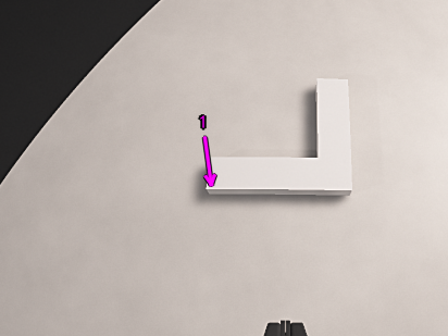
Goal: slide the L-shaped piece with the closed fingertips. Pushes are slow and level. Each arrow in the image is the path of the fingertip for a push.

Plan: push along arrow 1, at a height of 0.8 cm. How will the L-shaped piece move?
It slides, and turns counterclockwise by about 20° (seen from above).

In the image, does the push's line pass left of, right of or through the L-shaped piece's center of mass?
Left of it

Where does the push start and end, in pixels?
From [204, 137] to [211, 184]
